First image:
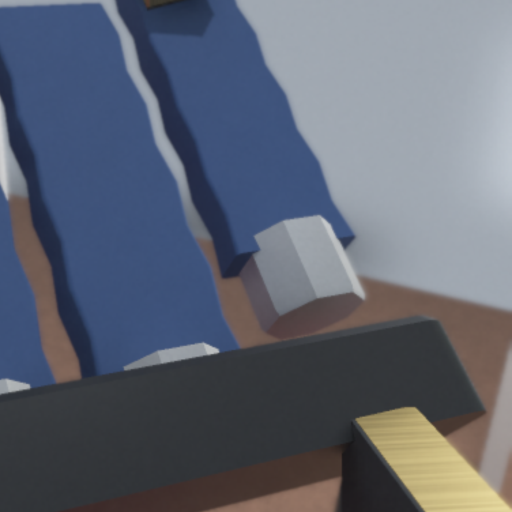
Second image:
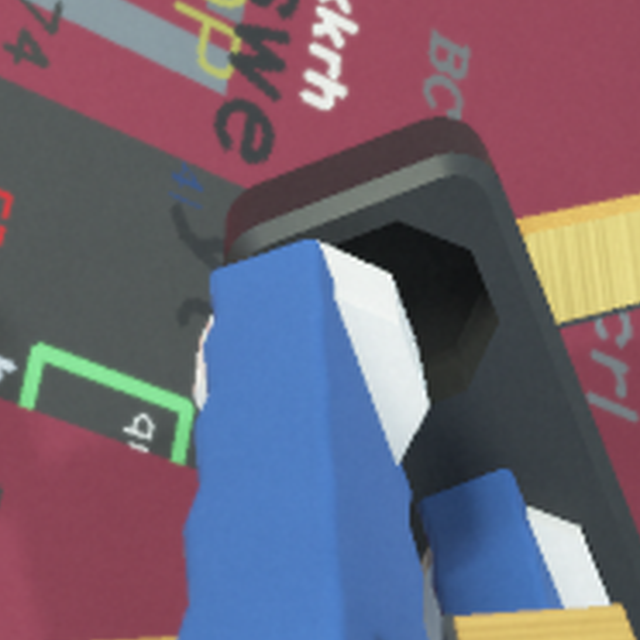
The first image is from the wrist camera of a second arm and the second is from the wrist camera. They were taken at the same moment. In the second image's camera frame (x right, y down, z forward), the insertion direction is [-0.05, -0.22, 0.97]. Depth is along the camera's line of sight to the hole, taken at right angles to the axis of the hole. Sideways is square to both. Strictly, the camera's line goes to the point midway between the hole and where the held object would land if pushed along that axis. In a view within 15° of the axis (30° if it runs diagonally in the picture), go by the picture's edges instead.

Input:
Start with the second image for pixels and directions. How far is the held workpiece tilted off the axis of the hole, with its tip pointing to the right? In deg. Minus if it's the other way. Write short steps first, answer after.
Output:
Tip at (309, 340)
50 mm back along its center line: (320, 591)
If it were straight, that would be at (331, 596)
The difference has a component of 10.8 px to the left
At about 15.54 px/mm, that's 10.8 / 15.54 = 0.7 mm
Its tail end leans asin(0.7 / 50) = 1° that way, so its tip points to the right
So: 1

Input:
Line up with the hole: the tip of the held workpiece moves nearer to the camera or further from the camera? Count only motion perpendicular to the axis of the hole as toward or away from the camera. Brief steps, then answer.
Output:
The second image: tip at (309, 340), hole at (395, 320)
The first image: tip at (314, 316), hole at (335, 355)
Let g be the gap along the axis, d the offset away from the second image's camera, and s the offset to the right in the second image
s ≈ -7.8 mm
In the second image it looks 0.2 mm out along the axis: 0.33 g + 0.94 d + 0.06 s = 0.2
In the first image it looks 7.3 mm out along the axis: 0.97 g + 0.09 d + 0.22 s = 7.3
Solving: g = 9.5 mm, d = -2.6 mm
So: further

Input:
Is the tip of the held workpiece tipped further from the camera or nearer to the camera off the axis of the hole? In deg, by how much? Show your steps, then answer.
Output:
Tip at (309, 340)
50 mm back along its center line: (320, 591)
If it were straight, that would be at (331, 596)
The difference has a component of 6.9 px nearer to the camera
At about 14.27 px/mm, that's 6.9 / 14.27 = 0.5 mm
Its tail end leans asin(0.5 / 50) = 1° that way, so its tip points further from the camera
So: further, 1°

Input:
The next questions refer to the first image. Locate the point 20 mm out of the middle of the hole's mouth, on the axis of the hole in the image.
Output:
(286, 248)

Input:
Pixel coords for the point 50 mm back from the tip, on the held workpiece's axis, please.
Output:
(217, 94)

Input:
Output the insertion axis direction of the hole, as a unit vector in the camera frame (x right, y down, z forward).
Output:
[0.26, 0.84, -0.47]

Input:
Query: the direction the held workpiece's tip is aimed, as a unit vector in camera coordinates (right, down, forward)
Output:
[0.26, 0.84, -0.48]

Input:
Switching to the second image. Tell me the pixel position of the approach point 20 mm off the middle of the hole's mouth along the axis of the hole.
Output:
(411, 398)

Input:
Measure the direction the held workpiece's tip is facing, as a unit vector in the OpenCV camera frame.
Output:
[-0.03, -0.21, 0.98]

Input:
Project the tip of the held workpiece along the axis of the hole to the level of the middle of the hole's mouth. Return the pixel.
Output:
(306, 306)

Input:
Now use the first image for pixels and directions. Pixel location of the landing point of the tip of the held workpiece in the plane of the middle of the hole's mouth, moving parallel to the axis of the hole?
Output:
(337, 368)
